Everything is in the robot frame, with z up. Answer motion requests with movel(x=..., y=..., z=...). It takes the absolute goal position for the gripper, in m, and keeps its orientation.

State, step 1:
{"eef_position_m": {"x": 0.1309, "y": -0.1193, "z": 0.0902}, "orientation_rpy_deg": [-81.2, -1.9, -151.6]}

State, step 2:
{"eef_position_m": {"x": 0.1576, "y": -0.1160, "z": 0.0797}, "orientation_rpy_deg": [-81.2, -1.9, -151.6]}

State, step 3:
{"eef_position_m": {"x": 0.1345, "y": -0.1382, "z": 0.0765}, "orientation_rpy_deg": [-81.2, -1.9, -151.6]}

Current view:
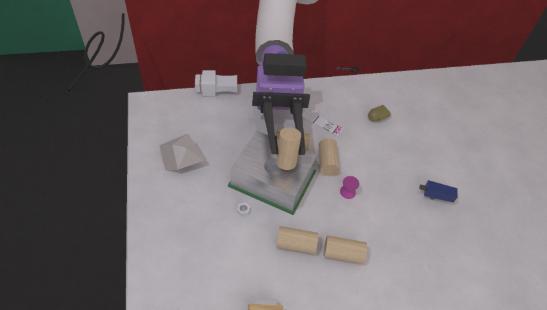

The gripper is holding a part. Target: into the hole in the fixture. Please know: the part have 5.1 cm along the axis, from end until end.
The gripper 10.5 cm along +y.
movel(x=0.1345, y=-0.0332, z=0.0765)

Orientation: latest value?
[-81.2, -1.9, -151.6]

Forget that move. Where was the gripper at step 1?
{"x": 0.1309, "y": -0.1193, "z": 0.0902}
